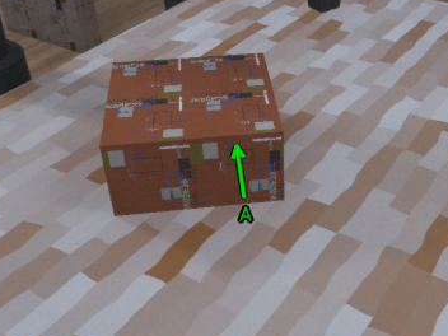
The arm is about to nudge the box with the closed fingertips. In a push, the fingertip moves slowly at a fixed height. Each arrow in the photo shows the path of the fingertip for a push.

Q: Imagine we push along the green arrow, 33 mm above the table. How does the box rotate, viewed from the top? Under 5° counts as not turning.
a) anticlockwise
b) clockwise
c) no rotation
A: a
